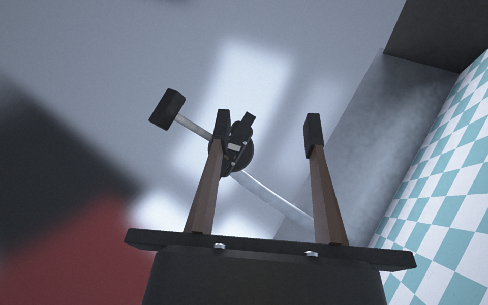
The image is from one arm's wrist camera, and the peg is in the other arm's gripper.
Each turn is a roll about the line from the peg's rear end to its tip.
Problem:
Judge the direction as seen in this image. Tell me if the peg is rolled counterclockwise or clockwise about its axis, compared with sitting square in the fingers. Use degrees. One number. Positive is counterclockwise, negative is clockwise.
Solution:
13

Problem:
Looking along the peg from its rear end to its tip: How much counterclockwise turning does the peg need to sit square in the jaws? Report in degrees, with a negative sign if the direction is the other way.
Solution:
13

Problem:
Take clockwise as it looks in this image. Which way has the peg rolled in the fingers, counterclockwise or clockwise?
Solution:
Counterclockwise
